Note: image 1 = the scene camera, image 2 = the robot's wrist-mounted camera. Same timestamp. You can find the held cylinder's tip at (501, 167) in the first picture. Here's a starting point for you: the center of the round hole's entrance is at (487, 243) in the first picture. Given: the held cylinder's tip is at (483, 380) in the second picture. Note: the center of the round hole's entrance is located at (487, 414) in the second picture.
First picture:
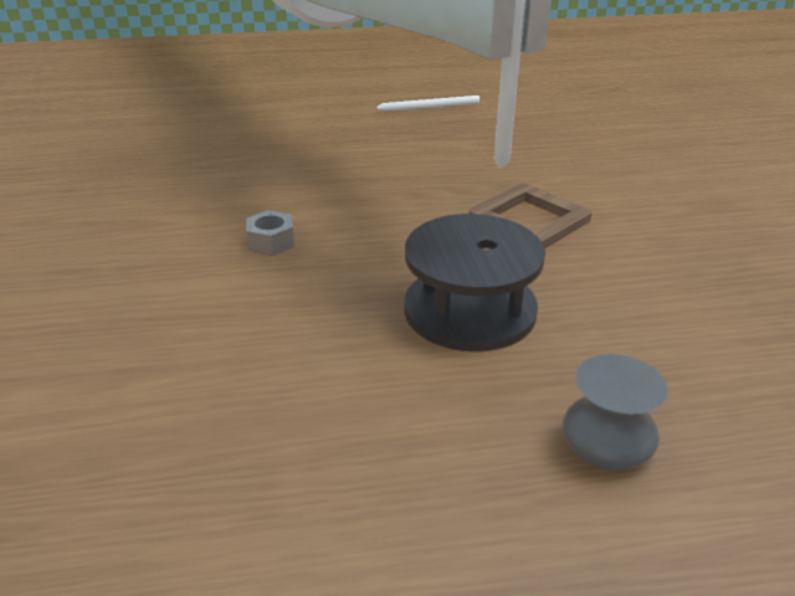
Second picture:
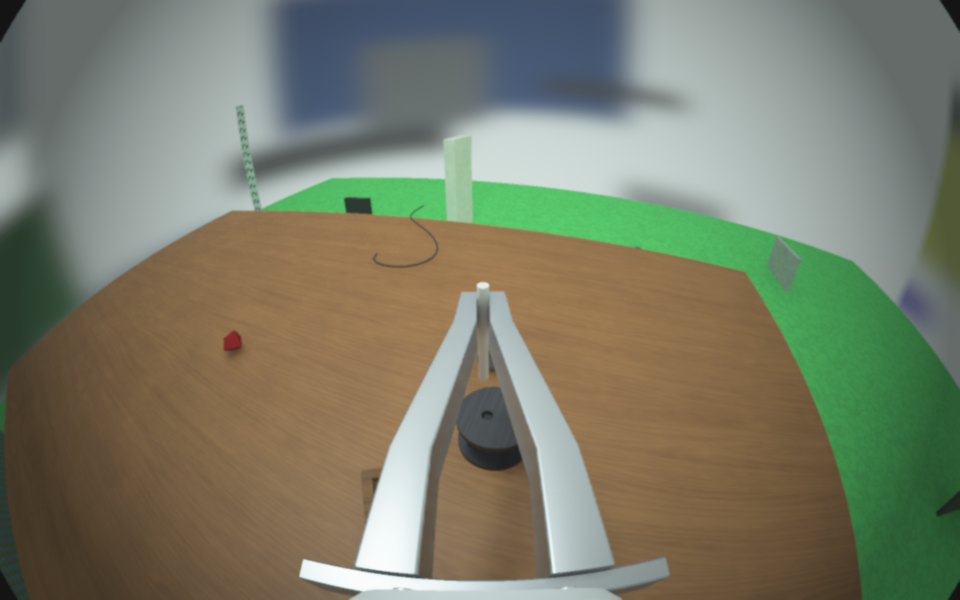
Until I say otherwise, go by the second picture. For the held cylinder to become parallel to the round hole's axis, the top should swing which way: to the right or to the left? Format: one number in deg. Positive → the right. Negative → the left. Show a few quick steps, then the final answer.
Lower end at (483, 380)
50 mm back along its center line: (483, 308)
If it were straight, that would be at (483, 308)
The difference has a component of 0.0 px to the left
At about 2.08 px/mm, that's 0.0 / 2.08 = 0.0 mm
Its top leans asin(0.0 / 50) = 0° that way
Answer: 0

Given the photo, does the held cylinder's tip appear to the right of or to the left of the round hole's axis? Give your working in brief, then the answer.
Lower end at (483, 380), round hole at (487, 414)
Gap along the axis ≈ 30.2 mm
Pushed straight in, it lands at (483, 413)
Its miss has a component of 3.7 px to the left
Scale that way ≈ 1.58 px/mm
Offset = 3.7 / 1.58 = 2.3 mm
Answer: left

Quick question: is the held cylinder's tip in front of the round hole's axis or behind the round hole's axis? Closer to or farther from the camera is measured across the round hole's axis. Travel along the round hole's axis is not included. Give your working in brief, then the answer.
The second picture: lower end at (483, 380), round hole at (487, 414)
The first picture: lower end at (501, 167), round hole at (487, 243)
Let g be the gap along the axis, d the offset away from the second picture's camera, and s the offset to the right in the second picture
s ≈ -2.3 mm
In the second picture it looks 19.6 mm out along the axis: 0.61 g + 0.79 d + 0.01 s = 19.6
In the first picture it looks 26.1 mm out along the axis: 0.86 g - 0.41 d - 0.3 s = 26.1
Solving: g = 30.3 mm, d = 1.5 mm
Answer: behind
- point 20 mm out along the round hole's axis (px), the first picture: (491, 194)
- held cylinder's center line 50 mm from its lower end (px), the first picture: (514, 15)
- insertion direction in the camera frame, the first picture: [0.00, 0.82, 0.57]
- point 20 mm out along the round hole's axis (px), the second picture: (487, 394)
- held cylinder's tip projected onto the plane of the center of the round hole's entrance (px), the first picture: (494, 243)
